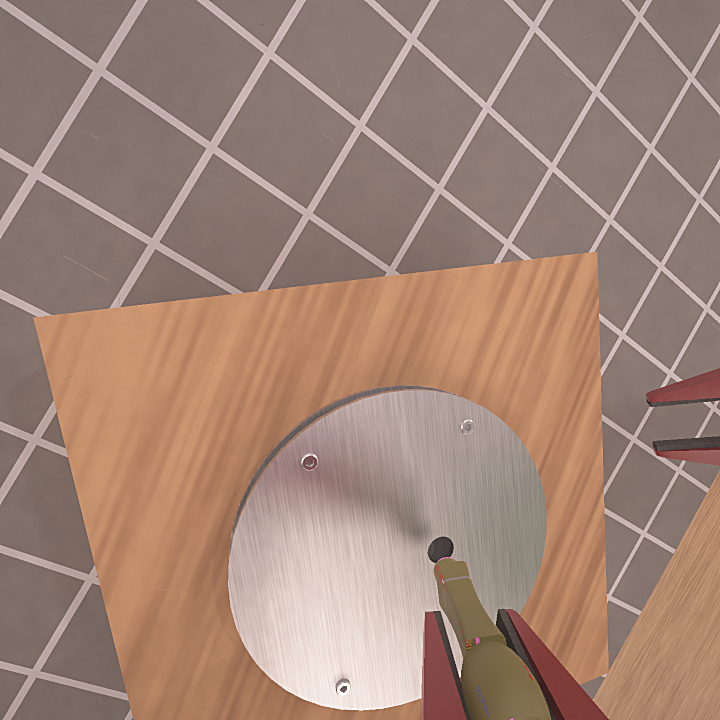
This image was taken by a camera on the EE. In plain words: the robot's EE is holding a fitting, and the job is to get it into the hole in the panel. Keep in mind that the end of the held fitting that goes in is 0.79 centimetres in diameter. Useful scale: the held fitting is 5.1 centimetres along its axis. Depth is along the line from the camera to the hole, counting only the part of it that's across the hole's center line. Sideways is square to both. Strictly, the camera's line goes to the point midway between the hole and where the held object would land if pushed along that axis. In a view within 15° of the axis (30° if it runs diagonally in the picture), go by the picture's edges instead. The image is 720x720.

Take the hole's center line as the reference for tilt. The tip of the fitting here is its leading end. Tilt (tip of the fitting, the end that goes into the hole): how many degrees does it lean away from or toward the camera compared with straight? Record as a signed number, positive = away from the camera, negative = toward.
8°
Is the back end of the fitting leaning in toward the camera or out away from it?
toward
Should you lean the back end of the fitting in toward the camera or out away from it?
away
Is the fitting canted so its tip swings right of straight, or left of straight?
Right
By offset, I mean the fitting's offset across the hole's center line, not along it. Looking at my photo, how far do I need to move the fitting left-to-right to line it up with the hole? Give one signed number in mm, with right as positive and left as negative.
+2.3 mm
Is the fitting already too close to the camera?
Yes
